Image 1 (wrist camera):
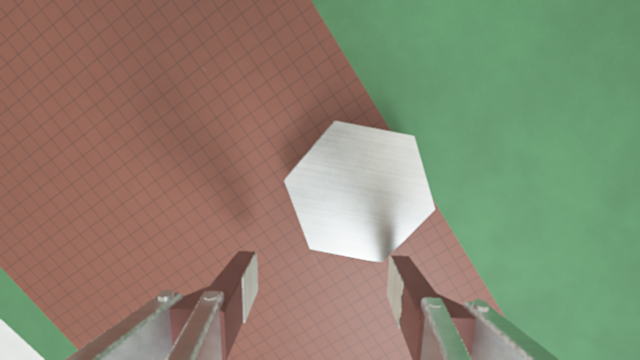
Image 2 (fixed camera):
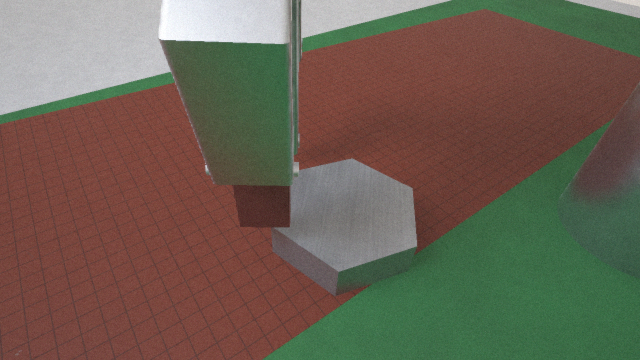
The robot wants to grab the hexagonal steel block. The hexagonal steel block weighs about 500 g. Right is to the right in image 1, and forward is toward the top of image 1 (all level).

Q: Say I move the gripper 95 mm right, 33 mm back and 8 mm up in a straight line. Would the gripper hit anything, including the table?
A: No.
